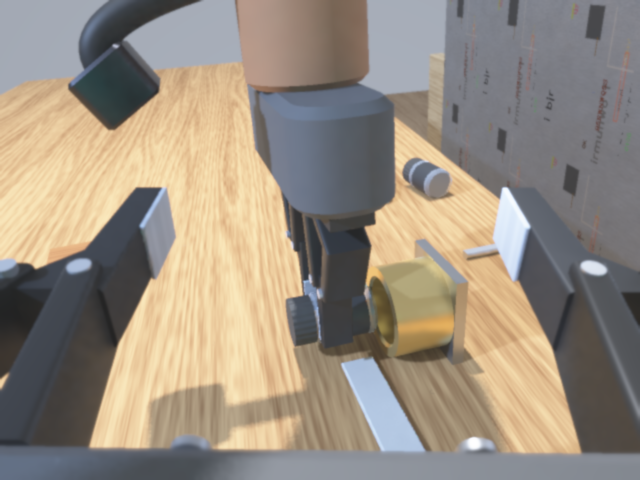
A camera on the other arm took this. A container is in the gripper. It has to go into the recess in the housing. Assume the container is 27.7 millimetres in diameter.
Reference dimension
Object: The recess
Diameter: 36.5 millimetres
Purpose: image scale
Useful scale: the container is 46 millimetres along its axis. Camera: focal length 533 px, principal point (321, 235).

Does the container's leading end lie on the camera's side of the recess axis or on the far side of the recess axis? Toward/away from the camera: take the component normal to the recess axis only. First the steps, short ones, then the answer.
Leading end at (370, 306), recess at (380, 311)
Gap along the axis ≈ 3.1 mm
Pushed straight in, it lands at (375, 305)
Its miss has a component of 3.6 px away from the camera
Scale that way ≈ 0.51 px/mm
Offset = 3.6 / 0.51 = 7.1 mm
Answer: Far side

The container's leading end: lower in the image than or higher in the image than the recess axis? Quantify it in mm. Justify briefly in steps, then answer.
Leading end at (370, 306), recess at (380, 311)
Gap along the axis ≈ 3.1 mm
Pushed straight in, it lands at (375, 305)
Its miss has a component of 7.0 px up in the image
Scale that way ≈ 1.84 px/mm
Offset = 7.0 / 1.84 = 3.8 mm
Answer: Higher, 3.8 mm

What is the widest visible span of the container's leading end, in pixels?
43 px

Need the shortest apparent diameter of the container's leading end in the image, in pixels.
11 px

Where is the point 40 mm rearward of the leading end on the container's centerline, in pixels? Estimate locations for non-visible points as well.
(300, 320)

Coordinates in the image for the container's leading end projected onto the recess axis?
(375, 312)
